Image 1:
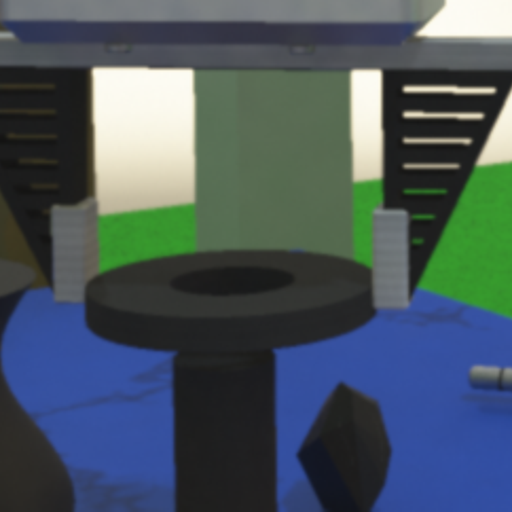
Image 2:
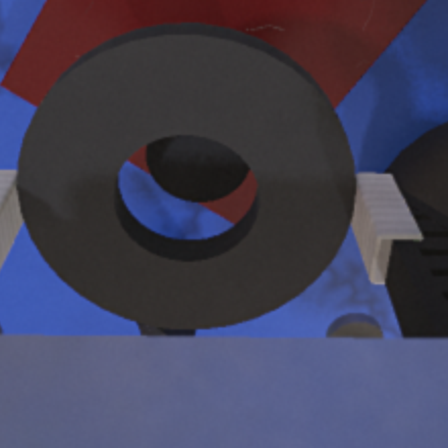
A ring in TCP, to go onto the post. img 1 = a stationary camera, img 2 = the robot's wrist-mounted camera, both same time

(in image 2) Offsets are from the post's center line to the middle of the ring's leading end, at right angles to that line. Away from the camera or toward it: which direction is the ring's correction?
Toward the camera.
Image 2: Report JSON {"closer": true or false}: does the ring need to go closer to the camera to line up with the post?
{"closer": true}
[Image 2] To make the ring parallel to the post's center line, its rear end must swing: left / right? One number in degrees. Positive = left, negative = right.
0
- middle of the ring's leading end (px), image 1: [233, 314]
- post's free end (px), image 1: [224, 356]
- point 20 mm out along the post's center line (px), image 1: [222, 254]
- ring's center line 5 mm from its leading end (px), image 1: [232, 288]
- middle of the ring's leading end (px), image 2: [188, 182]
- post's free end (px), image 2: [198, 156]
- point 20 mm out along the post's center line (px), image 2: [196, 215]
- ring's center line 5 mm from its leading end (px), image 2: [186, 196]
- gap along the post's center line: 8 mm
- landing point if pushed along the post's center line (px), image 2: [189, 160]
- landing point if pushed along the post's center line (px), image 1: [233, 355]
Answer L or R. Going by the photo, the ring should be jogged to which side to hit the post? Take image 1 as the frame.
L
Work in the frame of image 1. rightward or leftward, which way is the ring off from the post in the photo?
rightward
